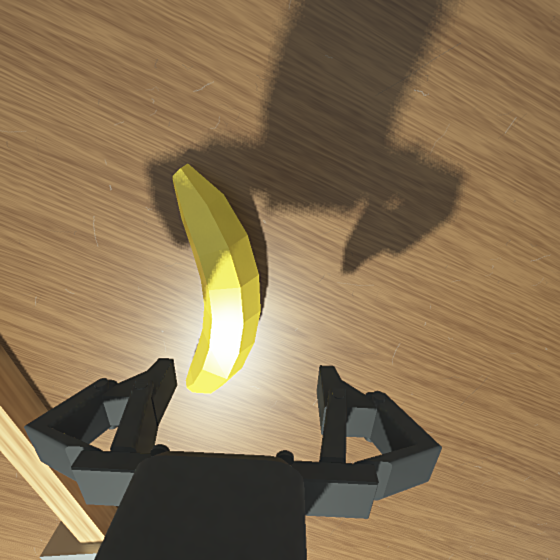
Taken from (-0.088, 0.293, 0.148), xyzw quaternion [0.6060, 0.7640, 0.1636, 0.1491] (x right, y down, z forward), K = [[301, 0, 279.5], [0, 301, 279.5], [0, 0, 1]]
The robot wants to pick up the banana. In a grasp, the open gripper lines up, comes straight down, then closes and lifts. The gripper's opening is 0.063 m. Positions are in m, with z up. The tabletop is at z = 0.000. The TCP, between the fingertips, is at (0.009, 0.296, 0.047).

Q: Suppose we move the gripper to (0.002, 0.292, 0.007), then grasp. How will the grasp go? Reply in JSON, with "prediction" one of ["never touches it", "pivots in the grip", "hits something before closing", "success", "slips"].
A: {"prediction": "success"}

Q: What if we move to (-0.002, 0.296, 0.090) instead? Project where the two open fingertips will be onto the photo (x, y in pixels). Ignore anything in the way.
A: (129, 447) and (339, 458)

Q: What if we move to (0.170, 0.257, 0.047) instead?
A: (98, 542) and (193, 547)

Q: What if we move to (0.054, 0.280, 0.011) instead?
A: (163, 380) and (266, 385)

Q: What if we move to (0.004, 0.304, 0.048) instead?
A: (193, 368) and (338, 375)

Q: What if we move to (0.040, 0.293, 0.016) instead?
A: (183, 374) and (292, 379)

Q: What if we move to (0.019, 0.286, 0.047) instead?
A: (151, 384) and (290, 390)
